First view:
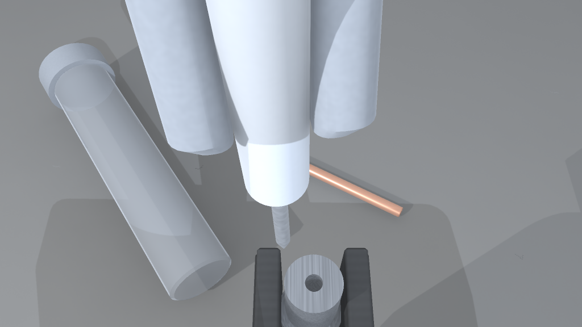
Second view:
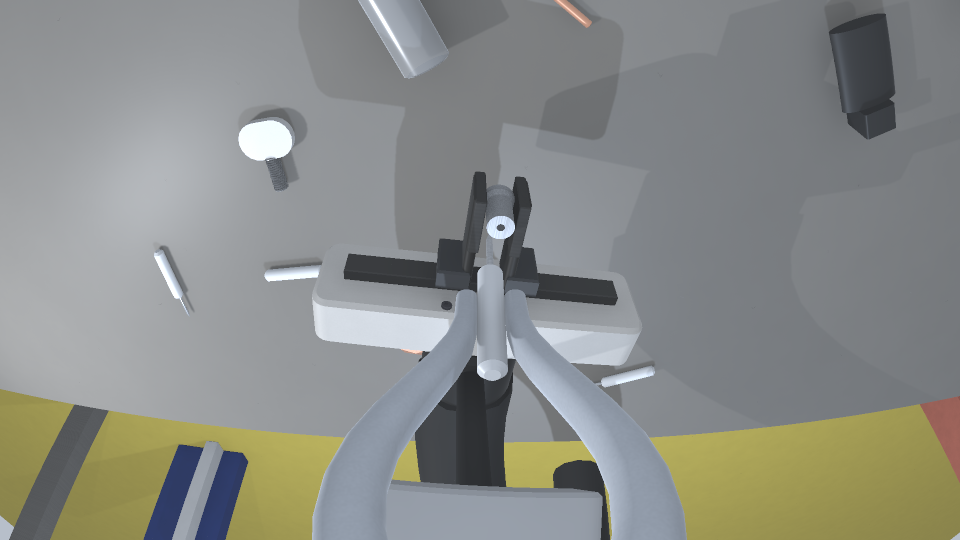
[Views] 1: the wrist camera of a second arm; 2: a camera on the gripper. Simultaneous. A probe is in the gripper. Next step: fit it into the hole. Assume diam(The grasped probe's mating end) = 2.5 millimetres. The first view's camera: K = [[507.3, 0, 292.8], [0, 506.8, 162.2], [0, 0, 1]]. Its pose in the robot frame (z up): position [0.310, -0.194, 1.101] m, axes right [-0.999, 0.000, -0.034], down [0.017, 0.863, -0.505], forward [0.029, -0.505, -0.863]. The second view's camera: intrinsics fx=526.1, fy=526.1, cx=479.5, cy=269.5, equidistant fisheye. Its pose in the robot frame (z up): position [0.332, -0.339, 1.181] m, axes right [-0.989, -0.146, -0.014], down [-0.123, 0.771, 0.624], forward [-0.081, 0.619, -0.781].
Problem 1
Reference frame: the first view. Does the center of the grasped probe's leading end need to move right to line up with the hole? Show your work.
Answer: Leading end at (283, 247), hole at (313, 282)
Gap along the axis ≈ 10.5 mm
Pushed straight in, it lands at (284, 267)
Its miss has a component of 29.6 px left
Scale that way ≈ 5.21 px/mm
Offset = 29.6 / 5.21 = 5.7 mm
=> Yes
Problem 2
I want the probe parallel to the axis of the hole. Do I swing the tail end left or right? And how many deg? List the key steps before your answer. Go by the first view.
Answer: Leading end at (283, 247)
50 mm back along its center line: (262, 39)
If it were straight, that would be at (275, 48)
The difference has a component of 13.0 px left
At about 10.95 px/mm, that's 13.0 / 10.95 = 1.2 mm
Its tail end leans asin(1.2 / 50) = 1° that way, so its leading end points right
=> Right, 1°
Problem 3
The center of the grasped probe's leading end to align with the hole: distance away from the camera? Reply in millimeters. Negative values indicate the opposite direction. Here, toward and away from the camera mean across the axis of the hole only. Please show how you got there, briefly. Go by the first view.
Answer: The first view: leading end at (283, 247), hole at (313, 282)
The second view: leading end at (489, 234), hole at (500, 227)
Let g be the gap along the axis, d the offset away from the first view's camera, and s the offset to the right in the first view
s ≈ -5.7 mm
In the first view it looks 5.3 mm out along the axis: 0.3 g + 0.95 d + 0.09 s = 5.3
In the second view it looks 2.3 mm out along the axis: 0.57 g - 0.79 d + 0.23 s = 2.3
Solving: g = 10.3 mm, d = 2.9 mm
=> -2.9
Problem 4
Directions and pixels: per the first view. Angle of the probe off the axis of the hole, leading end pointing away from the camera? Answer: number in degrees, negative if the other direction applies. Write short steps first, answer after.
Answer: Leading end at (283, 247)
50 mm back along its center line: (262, 39)
If it were straight, that would be at (275, 48)
The difference has a component of 8.9 px away from the camera
At about 8.17 px/mm, that's 8.9 / 8.17 = 1.1 mm
Its tail end leans asin(1.1 / 50) = 1° that way, so its leading end points towards the camera
=> -1
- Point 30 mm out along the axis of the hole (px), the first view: (321, 218)
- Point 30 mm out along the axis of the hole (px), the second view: (505, 275)
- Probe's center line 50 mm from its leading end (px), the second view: (491, 325)
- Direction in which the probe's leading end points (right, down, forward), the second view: [0.00, -0.61, 0.79]
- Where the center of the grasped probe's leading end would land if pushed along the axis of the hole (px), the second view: (488, 219)
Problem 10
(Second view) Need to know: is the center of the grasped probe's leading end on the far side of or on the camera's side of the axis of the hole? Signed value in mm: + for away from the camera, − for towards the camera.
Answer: -4.3
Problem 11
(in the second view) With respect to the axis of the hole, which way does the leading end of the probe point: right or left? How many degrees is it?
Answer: Right, 1°
